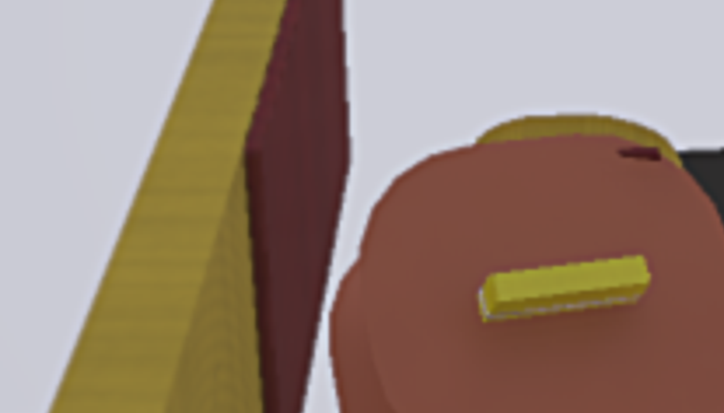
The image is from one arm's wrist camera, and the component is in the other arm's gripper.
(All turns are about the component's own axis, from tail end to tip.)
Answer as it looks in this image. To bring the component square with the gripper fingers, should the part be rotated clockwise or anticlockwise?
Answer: clockwise
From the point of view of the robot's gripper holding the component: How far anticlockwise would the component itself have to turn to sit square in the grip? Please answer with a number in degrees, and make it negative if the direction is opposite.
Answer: 14
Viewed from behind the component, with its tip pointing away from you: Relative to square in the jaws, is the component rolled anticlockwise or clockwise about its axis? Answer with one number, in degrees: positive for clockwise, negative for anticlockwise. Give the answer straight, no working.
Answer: 14
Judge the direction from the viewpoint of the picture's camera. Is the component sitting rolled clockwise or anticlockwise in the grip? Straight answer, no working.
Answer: anticlockwise
